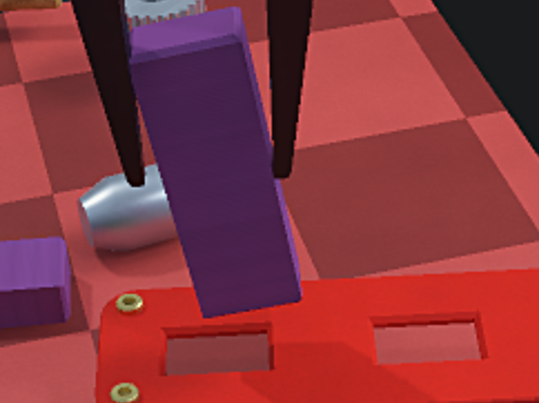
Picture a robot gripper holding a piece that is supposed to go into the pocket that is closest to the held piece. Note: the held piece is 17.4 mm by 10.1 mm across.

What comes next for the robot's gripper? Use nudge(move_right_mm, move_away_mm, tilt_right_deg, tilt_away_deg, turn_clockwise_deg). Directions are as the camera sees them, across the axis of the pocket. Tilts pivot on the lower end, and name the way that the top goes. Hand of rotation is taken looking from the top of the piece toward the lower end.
nudge(-7.1, -0.6, 9, -1, 0)

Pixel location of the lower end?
(252, 295)

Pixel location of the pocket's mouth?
(216, 348)

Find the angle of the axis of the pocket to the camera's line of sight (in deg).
49°

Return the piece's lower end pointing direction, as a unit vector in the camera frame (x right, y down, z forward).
[0.20, 0.66, 0.72]

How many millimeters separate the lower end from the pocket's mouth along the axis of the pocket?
10.9 mm

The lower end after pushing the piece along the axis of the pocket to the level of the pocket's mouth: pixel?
(255, 343)

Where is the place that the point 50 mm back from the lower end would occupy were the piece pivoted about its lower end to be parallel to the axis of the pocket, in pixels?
(236, 31)

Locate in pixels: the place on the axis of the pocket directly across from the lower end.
(212, 300)

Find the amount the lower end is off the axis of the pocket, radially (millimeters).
7.1 mm

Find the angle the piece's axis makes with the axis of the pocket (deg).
9°
